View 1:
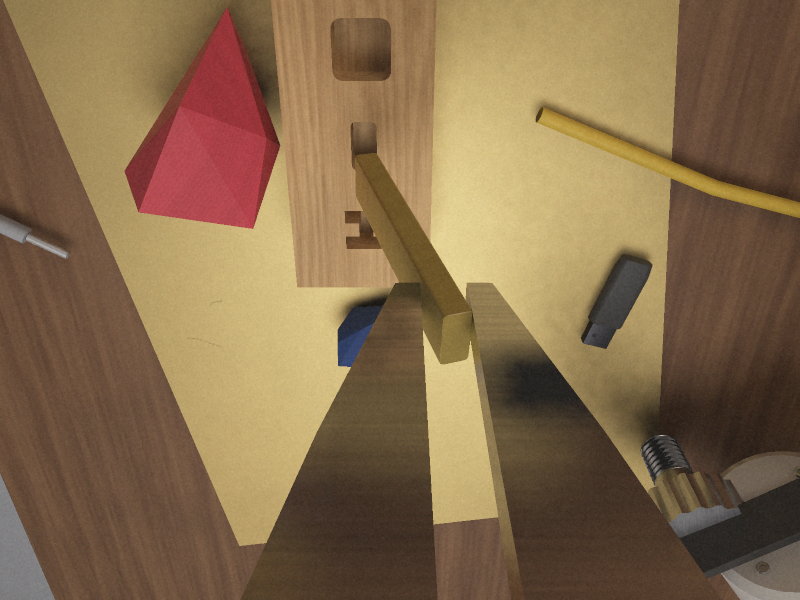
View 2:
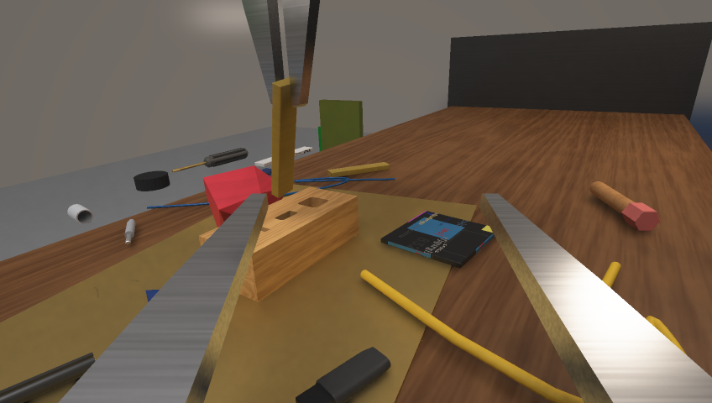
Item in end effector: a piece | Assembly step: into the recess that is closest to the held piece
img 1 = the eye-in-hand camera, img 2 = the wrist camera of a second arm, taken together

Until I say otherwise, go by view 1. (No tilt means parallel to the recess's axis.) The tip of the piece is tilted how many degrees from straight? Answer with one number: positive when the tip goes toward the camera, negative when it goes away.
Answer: +5.8°
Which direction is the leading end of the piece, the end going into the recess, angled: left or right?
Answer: left
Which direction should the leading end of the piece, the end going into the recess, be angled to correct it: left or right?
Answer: right
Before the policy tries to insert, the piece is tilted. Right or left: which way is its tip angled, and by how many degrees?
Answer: Left, 18.4 degrees
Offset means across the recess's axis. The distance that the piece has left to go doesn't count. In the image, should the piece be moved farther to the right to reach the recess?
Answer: No
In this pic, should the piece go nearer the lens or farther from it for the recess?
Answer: Nearer
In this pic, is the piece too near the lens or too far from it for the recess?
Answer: Too far
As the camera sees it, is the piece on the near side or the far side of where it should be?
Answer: the far side
